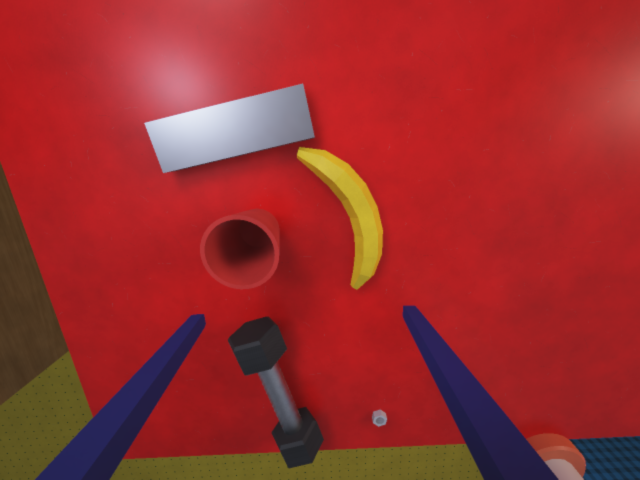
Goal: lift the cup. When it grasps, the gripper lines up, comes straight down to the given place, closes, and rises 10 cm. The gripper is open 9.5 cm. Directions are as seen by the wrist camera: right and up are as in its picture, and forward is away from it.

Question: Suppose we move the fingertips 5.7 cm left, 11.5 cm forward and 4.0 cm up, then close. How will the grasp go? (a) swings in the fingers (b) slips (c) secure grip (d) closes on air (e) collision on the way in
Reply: c

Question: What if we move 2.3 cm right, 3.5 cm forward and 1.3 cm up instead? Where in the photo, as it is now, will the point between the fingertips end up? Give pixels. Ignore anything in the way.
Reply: [345, 278]

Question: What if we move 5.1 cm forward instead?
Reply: [308, 294]
